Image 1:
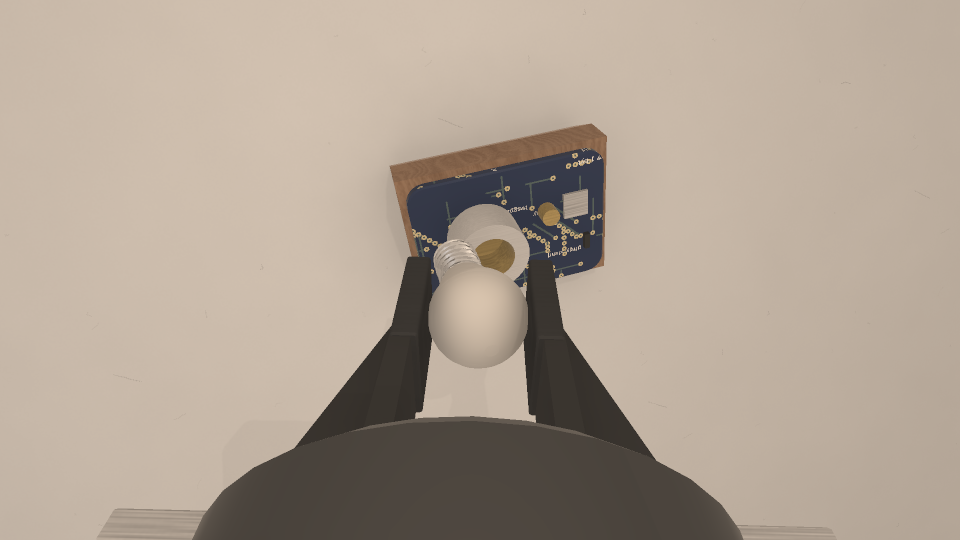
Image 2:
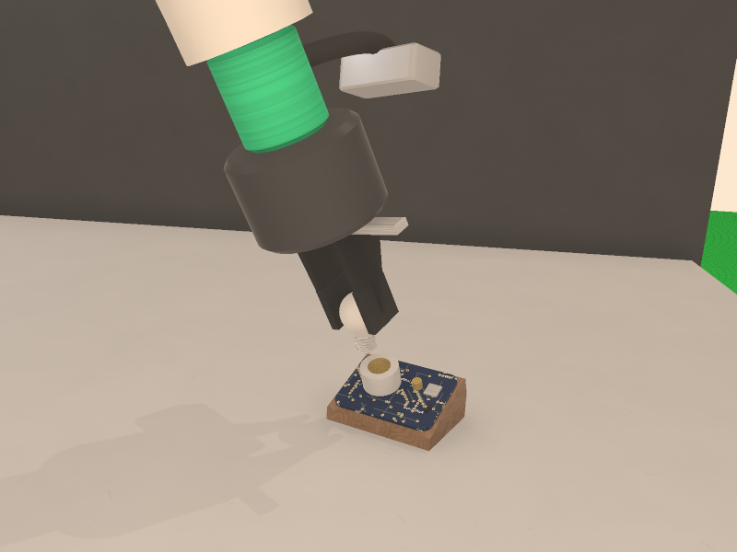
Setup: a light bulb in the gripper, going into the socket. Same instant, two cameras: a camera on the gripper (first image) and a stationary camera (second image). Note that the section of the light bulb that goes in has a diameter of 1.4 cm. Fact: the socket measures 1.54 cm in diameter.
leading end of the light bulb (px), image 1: (454, 256)
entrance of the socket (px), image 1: (493, 258)
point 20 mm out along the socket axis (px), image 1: (509, 293)
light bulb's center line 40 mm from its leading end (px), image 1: (487, 340)
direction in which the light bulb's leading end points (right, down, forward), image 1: [-0.25, -0.55, 0.80]
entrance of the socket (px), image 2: (379, 365)
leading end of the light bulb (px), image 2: (366, 347)
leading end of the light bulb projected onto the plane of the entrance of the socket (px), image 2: (367, 353)
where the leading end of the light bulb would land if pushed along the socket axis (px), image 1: (450, 247)
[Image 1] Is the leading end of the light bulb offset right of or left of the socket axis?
left
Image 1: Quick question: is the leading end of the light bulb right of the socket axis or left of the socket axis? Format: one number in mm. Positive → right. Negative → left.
-11.4
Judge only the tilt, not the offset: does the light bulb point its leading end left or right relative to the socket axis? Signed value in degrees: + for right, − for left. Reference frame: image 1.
-0.9
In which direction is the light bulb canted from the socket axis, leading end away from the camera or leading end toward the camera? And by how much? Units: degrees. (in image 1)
toward, 0.3°
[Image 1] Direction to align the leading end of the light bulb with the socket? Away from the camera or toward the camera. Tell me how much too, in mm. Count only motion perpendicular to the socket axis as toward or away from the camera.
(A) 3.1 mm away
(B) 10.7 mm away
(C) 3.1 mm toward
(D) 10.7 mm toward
B
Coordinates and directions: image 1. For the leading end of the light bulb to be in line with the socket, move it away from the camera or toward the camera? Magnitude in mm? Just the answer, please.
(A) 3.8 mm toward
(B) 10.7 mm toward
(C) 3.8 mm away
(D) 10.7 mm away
D
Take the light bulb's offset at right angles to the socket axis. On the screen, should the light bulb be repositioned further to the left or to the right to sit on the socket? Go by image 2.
It should be repositioned further to the right.
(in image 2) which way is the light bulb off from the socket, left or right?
left
